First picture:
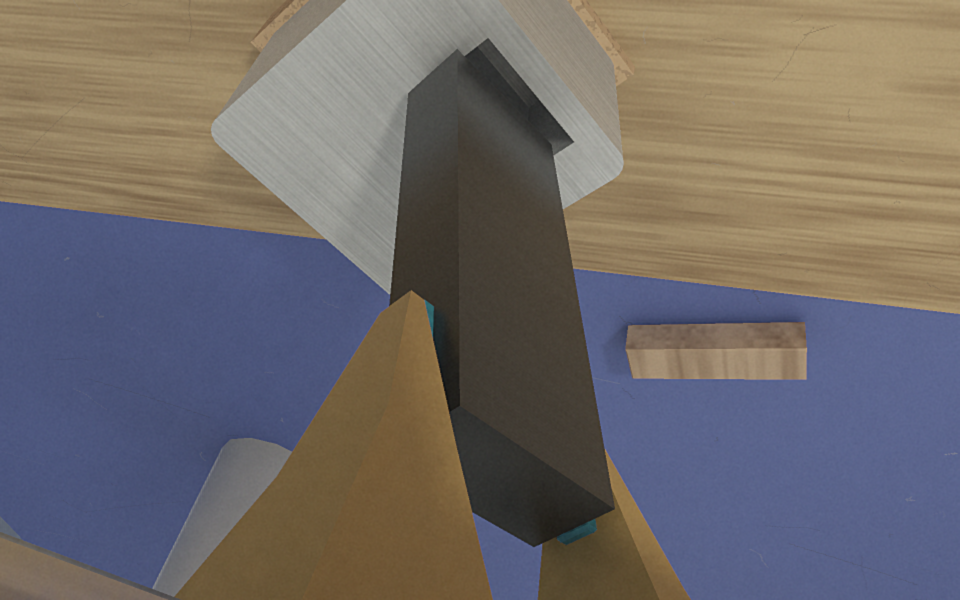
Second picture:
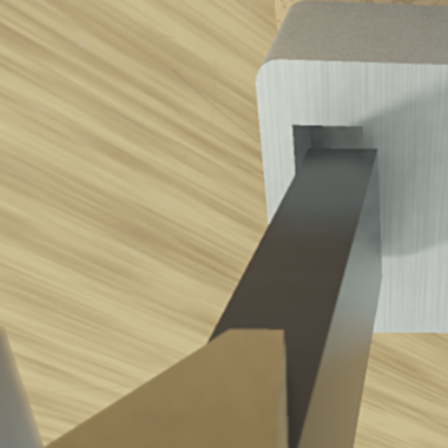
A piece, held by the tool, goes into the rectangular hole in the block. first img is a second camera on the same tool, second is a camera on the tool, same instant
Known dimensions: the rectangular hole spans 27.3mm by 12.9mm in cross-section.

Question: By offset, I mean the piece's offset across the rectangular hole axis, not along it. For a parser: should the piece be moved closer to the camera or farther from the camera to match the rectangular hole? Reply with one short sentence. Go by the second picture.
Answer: It should be moved closer to the camera.
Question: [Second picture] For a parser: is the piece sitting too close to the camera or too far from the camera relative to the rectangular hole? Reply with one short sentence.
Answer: It is too far from the camera.
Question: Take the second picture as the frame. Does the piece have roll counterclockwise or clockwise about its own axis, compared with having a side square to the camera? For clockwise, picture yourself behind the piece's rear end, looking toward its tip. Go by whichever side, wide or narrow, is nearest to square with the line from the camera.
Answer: counterclockwise
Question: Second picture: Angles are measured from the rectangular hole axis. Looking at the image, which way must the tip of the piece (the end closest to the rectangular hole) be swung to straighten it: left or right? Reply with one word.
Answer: left
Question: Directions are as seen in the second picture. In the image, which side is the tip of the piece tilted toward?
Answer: Right
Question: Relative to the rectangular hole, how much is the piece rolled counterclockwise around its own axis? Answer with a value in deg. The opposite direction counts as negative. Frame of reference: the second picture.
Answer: 2
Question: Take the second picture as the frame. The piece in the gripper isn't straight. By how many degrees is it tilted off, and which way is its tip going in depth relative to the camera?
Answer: 4°, tip away from the camera
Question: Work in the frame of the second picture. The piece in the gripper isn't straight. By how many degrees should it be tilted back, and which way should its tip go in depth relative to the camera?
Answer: 4°, tip toward the camera
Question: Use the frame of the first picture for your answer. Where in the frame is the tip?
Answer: (481, 119)
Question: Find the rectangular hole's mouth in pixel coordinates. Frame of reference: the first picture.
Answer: (507, 110)
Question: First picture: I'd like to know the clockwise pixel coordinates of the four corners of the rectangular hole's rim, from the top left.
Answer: (436, 77), (488, 37), (574, 142), (523, 174)
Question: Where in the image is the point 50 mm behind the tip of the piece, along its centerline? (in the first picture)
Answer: (491, 295)
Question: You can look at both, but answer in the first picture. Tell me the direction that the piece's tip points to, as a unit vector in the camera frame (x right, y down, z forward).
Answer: [-0.02, -0.68, 0.73]
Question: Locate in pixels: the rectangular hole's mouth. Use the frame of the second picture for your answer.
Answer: (329, 191)
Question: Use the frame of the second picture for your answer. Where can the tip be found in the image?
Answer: (347, 215)
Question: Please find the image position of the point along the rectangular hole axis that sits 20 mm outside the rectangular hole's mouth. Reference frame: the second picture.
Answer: (321, 246)
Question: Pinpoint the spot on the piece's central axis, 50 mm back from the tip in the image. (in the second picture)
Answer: (297, 379)
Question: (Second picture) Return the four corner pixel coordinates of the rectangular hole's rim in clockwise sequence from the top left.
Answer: (291, 124), (362, 126), (363, 251), (299, 250)
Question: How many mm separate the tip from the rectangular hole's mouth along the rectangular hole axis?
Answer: 3.9 mm
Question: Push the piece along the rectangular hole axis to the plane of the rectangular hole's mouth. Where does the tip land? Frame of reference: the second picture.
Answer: (348, 205)
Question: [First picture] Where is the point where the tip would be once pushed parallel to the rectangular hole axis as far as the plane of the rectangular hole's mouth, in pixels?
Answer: (483, 109)
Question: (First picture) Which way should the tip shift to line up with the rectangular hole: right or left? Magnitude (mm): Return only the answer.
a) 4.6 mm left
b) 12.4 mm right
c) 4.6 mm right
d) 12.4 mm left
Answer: c
